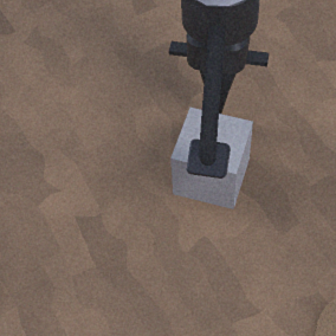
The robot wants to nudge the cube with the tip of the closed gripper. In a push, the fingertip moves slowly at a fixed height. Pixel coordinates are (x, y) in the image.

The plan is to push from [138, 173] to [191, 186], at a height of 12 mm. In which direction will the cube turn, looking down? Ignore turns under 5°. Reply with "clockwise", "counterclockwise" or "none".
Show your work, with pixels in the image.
In the image, it goes mostly right.
The center of mass is at [212, 158]. Projected to the push's height, it's at [211, 169].
The push's line passes below the center of mass.
Pushing right, below the center of mass, turns it counterclockwise.
Answer: counterclockwise
